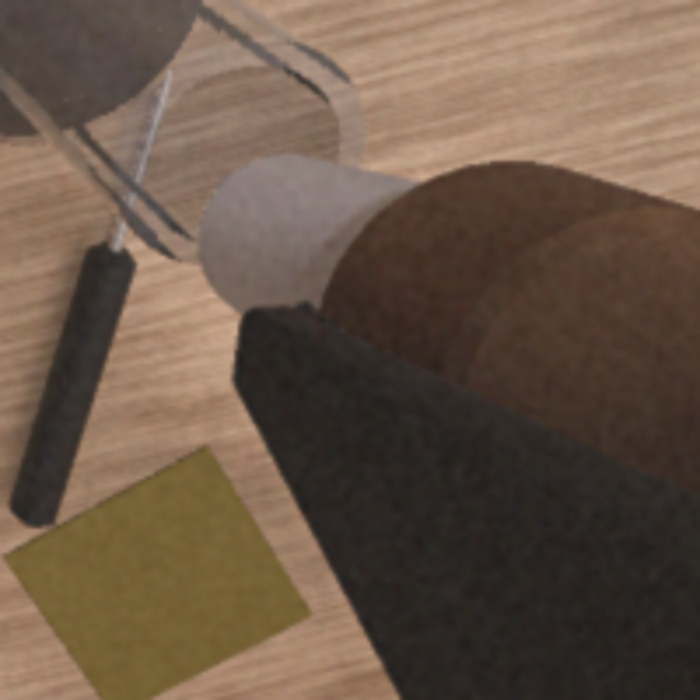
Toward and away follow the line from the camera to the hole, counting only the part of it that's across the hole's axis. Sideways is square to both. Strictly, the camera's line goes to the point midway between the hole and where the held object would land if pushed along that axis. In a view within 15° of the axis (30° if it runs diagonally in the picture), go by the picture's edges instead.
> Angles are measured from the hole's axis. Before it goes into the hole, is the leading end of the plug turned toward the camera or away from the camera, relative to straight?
away
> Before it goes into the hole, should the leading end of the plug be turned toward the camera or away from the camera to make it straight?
toward
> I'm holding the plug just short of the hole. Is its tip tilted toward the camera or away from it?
Away from the camera.
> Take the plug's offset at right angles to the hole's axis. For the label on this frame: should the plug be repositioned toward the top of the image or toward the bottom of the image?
Top
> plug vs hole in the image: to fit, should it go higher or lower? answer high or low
high
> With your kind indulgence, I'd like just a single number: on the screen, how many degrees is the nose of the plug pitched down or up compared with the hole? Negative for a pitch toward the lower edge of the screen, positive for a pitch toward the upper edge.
-9.9°
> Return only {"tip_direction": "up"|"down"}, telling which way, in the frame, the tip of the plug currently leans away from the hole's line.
{"tip_direction": "down"}
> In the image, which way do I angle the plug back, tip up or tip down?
Tip up
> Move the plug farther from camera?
Yes
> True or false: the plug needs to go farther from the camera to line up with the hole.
True
